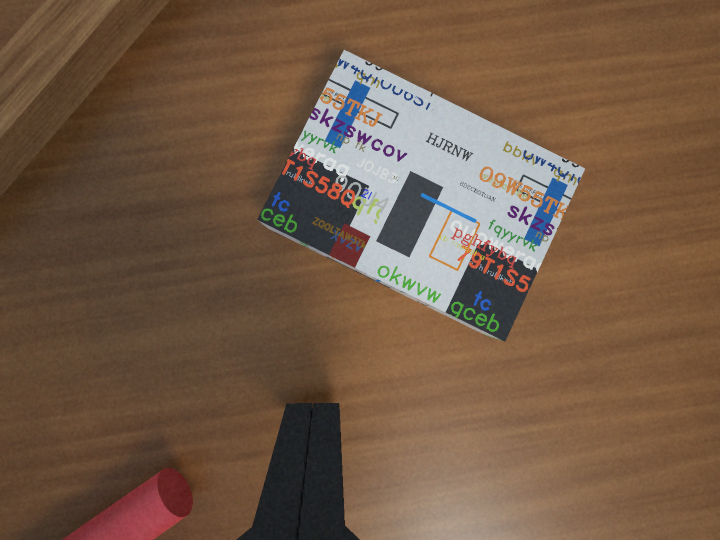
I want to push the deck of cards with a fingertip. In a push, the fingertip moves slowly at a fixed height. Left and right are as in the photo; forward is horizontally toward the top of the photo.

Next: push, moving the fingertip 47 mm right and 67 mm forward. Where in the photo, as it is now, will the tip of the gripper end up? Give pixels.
[454, 210]

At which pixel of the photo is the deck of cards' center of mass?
[418, 199]

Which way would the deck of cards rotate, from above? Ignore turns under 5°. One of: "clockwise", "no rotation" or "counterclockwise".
counterclockwise

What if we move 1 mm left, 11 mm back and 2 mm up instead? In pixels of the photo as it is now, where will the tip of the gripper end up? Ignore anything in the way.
[310, 453]

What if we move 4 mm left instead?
[299, 417]
